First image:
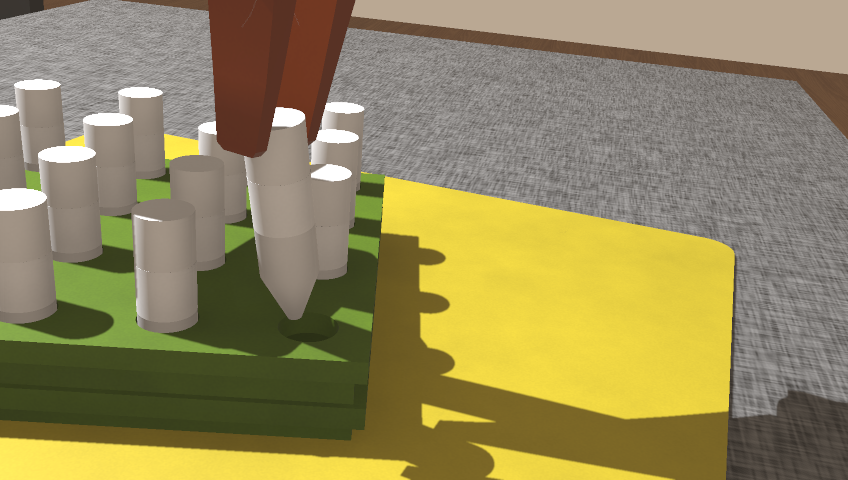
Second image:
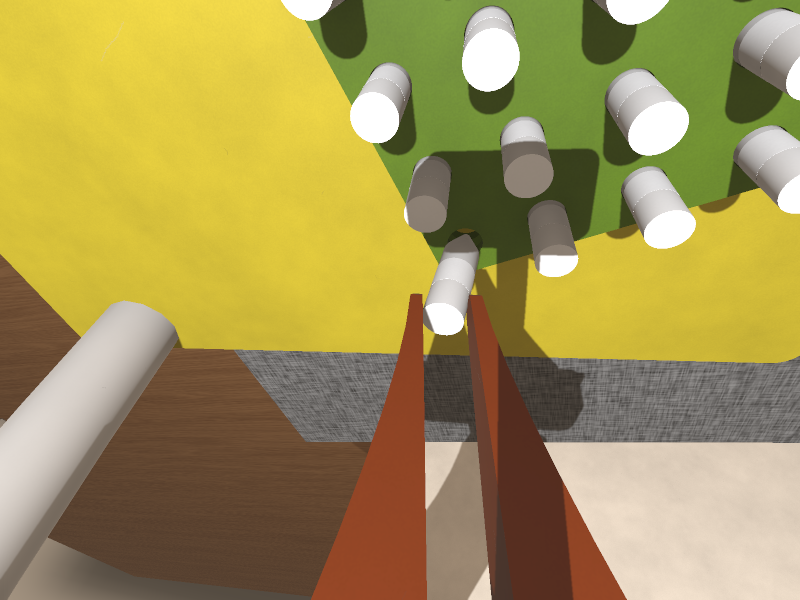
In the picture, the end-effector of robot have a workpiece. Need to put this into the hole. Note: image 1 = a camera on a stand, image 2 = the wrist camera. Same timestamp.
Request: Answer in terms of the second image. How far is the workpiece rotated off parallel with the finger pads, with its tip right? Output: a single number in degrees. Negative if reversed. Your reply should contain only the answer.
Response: 14
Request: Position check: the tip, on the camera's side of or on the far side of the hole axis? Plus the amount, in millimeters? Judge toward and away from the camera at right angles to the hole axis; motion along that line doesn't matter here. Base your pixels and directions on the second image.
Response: 5 mm to the camera's side
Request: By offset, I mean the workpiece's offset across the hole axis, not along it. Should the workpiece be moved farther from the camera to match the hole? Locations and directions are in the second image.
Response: Yes
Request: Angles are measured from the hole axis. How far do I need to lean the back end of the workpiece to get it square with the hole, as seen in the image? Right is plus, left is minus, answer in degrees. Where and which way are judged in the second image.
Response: 7°
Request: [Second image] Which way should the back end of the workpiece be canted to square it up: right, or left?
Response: It should be canted right.
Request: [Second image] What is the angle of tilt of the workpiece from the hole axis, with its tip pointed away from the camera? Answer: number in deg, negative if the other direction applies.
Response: 3
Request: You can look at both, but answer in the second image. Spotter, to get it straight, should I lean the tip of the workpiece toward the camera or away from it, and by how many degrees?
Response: Toward the camera, 3°
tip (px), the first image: (294, 316)
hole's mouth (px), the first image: (308, 326)
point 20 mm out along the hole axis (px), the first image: (310, 262)
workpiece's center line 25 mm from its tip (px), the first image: (286, 237)
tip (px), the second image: (465, 237)
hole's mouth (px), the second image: (465, 243)
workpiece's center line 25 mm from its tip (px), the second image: (457, 267)
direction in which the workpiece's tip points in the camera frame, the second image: [0.27, -0.63, 0.73]
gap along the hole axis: 2 mm
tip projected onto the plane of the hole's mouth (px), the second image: (466, 235)
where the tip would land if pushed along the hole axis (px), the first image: (294, 322)
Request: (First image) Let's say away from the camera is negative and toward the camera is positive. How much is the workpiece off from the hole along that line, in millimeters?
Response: -2 mm
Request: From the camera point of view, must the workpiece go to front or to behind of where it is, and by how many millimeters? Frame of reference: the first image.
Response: To front, 2 mm
